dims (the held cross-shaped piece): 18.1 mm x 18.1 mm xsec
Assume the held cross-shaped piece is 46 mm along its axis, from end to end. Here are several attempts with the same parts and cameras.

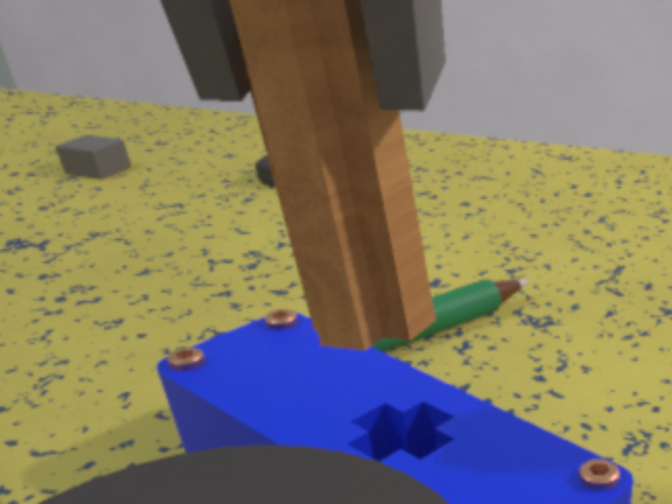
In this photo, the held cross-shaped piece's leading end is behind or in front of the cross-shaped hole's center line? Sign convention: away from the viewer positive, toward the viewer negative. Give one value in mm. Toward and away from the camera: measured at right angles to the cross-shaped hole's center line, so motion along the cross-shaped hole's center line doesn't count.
-2

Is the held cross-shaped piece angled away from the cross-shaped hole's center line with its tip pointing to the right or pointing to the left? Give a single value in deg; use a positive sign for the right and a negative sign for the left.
4.0

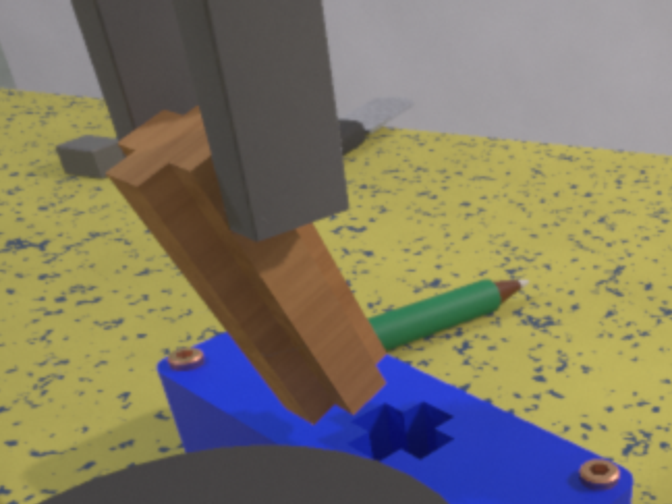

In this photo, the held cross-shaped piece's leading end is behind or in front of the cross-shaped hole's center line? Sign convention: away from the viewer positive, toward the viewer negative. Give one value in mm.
3

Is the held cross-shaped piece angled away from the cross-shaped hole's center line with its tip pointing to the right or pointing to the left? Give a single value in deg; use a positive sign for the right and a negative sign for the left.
17.5

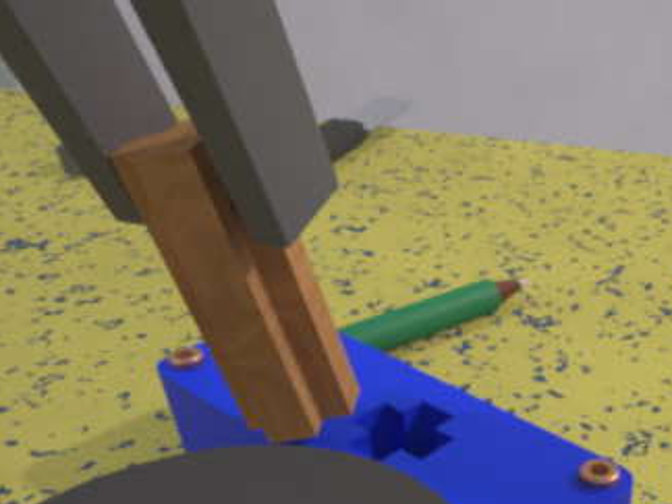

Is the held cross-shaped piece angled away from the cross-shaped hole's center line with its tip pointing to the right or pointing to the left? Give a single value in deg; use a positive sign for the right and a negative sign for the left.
10.3

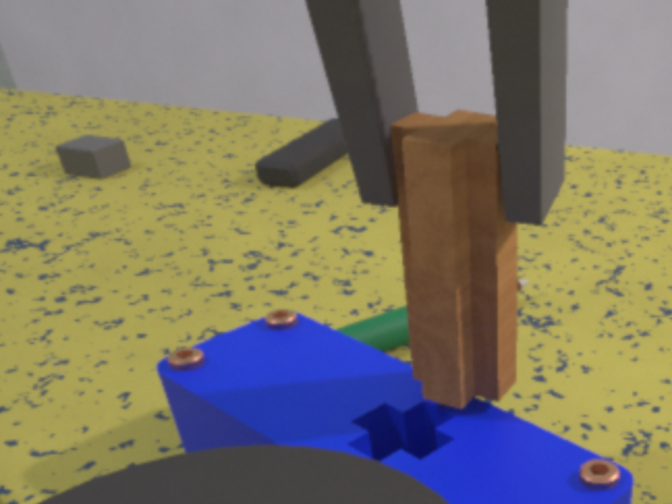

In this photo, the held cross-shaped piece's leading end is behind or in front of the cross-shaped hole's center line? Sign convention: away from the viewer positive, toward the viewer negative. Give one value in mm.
12

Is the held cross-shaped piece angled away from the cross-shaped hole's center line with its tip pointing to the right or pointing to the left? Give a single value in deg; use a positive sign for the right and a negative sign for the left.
-1.4
